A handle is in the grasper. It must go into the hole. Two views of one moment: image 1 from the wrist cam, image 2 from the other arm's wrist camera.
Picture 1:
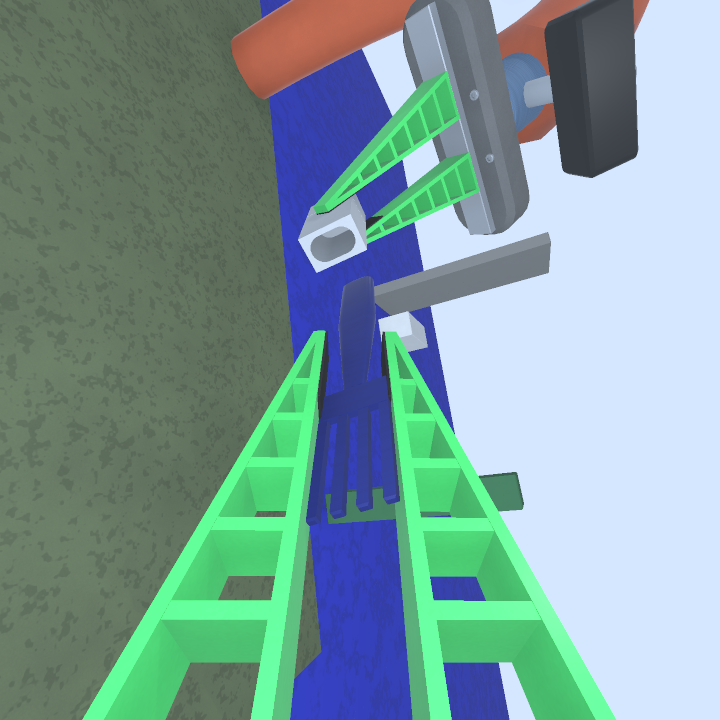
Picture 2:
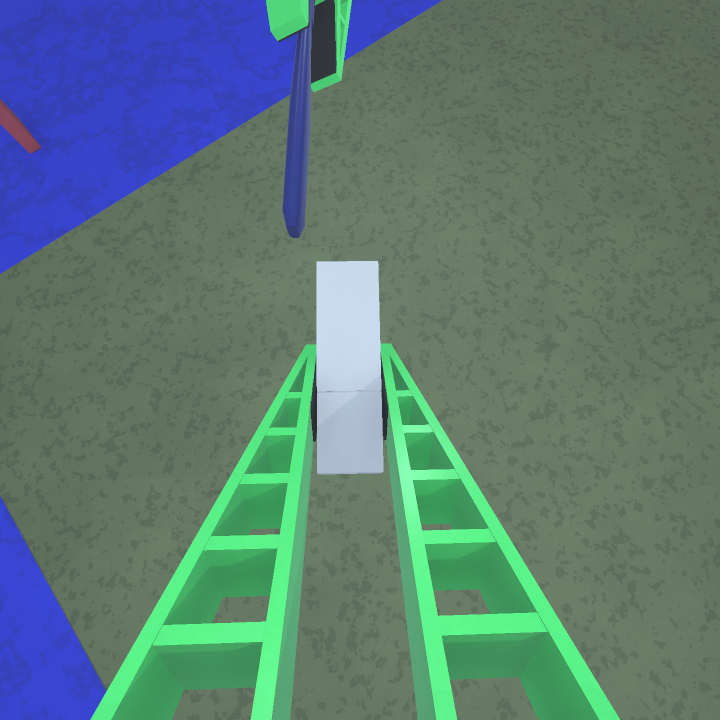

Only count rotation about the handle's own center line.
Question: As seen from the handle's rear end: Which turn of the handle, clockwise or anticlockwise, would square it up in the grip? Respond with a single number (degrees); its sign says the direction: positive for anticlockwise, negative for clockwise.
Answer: -24
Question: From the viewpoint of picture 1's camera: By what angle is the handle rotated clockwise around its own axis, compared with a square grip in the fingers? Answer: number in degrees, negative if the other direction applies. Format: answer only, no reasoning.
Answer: -24
